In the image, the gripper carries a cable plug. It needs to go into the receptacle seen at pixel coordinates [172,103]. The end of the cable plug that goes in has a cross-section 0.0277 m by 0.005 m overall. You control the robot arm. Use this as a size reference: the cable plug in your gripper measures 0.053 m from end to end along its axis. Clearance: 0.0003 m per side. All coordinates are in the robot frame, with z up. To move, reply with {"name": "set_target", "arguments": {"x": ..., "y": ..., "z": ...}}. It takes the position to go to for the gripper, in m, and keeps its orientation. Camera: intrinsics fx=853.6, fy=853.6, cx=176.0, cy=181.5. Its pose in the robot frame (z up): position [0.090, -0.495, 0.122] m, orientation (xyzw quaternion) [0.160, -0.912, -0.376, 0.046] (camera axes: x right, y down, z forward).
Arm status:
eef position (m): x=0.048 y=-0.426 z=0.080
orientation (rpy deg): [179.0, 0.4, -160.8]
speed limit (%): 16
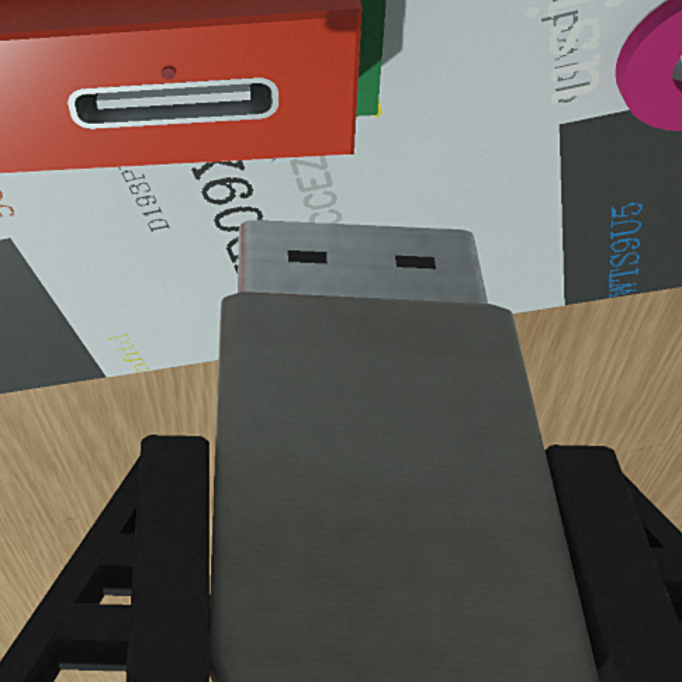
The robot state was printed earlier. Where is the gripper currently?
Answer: x=0.048 y=-0.426 z=0.080

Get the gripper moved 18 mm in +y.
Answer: {"name": "set_target", "arguments": {"x": 0.048, "y": -0.408, "z": 0.080}}

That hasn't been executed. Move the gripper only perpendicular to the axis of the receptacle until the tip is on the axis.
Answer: {"name": "set_target", "arguments": {"x": 0.069, "y": -0.417, "z": 0.080}}
